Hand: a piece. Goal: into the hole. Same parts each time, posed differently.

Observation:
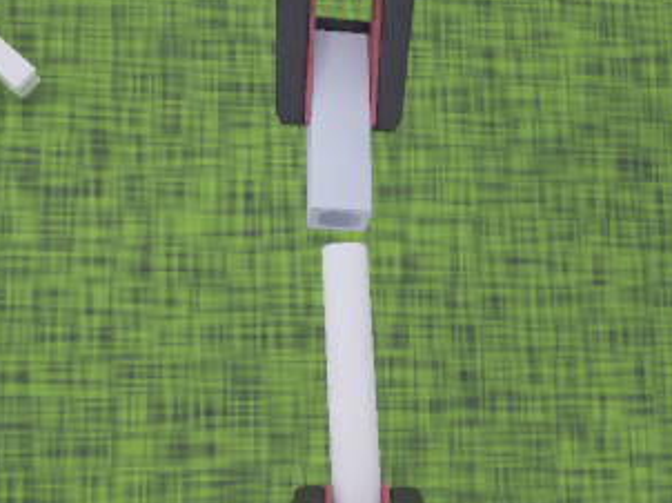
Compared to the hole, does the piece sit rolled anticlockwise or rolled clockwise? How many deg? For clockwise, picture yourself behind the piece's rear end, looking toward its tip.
8° anticlockwise

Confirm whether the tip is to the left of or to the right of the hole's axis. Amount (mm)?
1 mm right

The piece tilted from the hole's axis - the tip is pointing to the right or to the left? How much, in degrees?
2° left

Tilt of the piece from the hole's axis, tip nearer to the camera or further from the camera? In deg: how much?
0°
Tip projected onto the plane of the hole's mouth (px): (344, 206)
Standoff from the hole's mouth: 8 mm

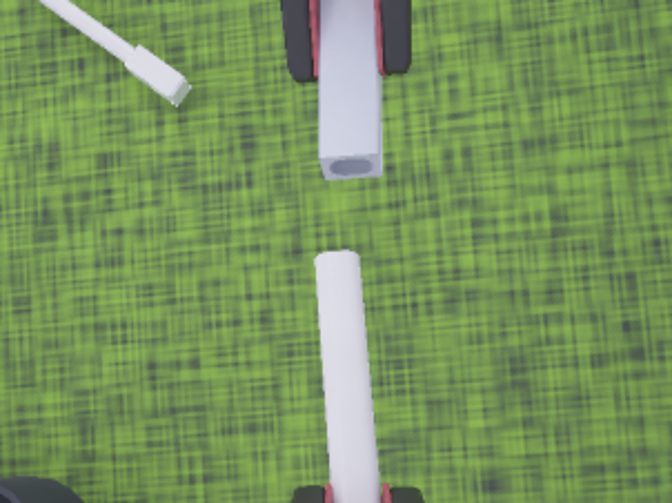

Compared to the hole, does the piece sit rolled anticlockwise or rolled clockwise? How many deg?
8° clockwise

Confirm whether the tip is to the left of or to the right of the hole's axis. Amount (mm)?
3 mm left

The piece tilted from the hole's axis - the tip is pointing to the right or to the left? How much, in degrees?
4° left

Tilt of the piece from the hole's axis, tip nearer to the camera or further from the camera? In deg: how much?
5° further
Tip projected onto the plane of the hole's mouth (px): (336, 164)
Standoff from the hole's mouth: 18 mm

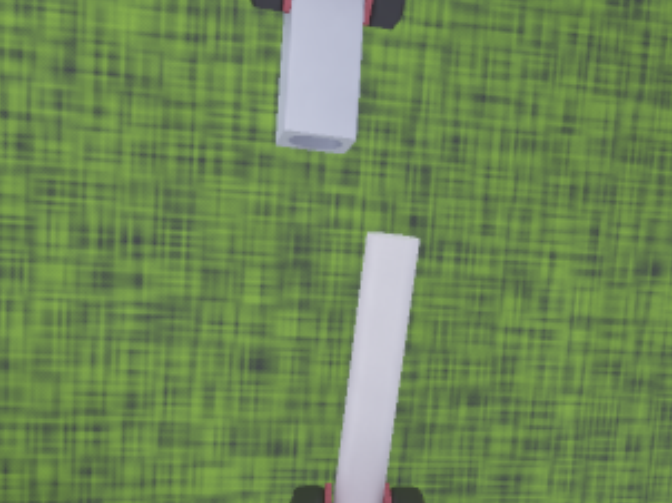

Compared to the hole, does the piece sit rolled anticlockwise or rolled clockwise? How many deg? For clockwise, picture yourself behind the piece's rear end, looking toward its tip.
11° anticlockwise

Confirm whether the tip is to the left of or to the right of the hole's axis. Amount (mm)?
12 mm right

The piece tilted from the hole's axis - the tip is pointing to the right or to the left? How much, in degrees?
4° right

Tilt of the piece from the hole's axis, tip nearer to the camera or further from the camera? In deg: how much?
18° nearer
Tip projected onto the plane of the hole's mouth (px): (398, 140)
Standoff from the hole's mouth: 13 mm
